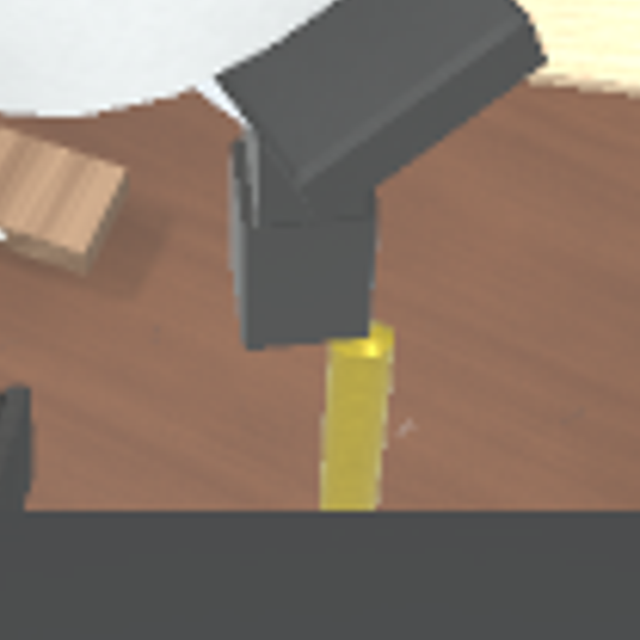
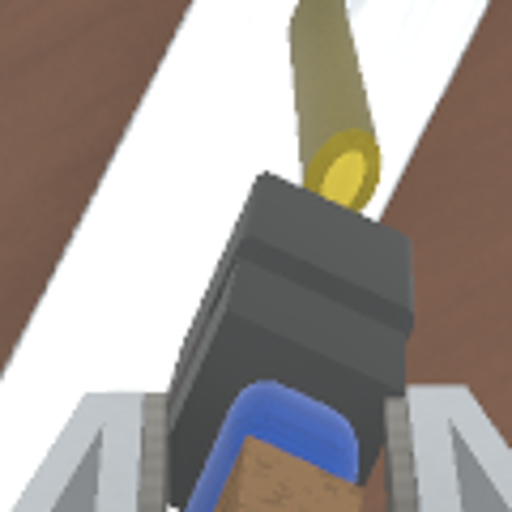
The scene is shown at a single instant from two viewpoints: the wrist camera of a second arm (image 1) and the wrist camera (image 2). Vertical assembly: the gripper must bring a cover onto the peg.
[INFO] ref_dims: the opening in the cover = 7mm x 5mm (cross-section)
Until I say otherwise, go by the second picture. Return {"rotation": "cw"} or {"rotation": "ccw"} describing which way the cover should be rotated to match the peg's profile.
{"rotation": "cw"}

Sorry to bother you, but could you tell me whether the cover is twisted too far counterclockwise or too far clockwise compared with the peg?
Counterclockwise

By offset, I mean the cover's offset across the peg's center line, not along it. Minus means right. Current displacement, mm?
3.0 mm

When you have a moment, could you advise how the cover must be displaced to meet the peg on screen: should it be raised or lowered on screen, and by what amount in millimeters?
Raised, 5.5 mm

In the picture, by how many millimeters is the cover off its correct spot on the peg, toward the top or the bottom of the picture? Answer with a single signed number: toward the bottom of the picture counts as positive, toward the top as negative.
+5.5 mm

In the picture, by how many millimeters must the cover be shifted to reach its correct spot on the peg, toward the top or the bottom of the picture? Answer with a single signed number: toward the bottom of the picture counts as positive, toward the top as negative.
-5.5 mm

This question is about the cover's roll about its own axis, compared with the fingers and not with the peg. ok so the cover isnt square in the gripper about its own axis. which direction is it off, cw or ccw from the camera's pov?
cw

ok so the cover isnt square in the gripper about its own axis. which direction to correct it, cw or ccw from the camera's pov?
ccw

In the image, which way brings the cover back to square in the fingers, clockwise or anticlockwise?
anticlockwise

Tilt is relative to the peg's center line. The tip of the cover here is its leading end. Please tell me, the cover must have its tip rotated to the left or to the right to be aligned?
To the left.
